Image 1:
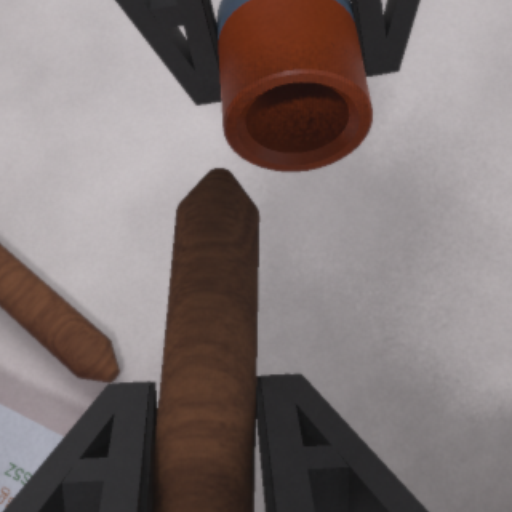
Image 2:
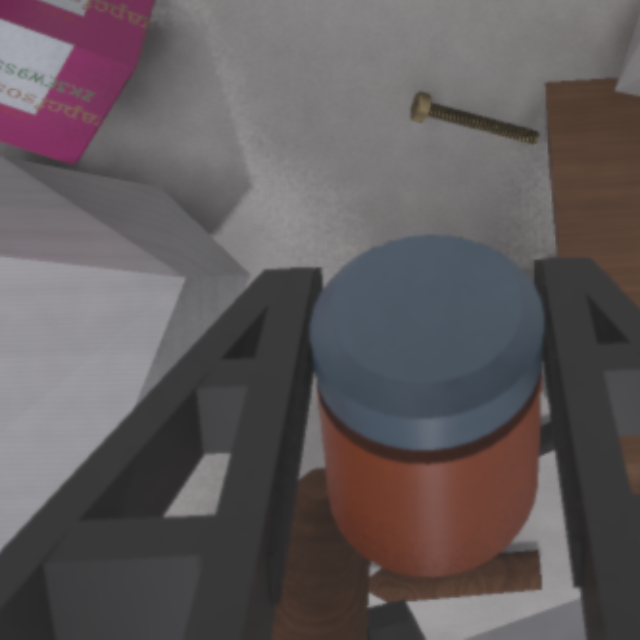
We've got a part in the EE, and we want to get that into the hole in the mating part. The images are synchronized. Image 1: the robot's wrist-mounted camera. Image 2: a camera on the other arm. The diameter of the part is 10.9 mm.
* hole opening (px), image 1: (298, 125)
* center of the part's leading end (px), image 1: (219, 176)
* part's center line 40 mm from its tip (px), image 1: (203, 467)
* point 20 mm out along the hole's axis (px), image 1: (313, 248)
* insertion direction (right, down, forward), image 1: [-0.05, -0.73, 0.69]
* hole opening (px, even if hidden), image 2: (433, 477)
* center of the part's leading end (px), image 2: (319, 483)
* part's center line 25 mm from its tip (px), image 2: (318, 626)
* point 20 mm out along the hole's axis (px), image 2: (438, 595)
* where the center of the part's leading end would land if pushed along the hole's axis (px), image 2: (316, 456)
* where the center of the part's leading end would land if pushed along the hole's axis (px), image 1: (218, 152)
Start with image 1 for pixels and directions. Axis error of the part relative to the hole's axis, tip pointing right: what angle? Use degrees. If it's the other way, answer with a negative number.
5
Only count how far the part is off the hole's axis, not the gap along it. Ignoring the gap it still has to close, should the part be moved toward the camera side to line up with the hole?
Yes
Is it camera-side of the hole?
No.
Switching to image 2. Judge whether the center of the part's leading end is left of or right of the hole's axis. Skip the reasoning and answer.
left
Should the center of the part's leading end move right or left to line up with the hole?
right
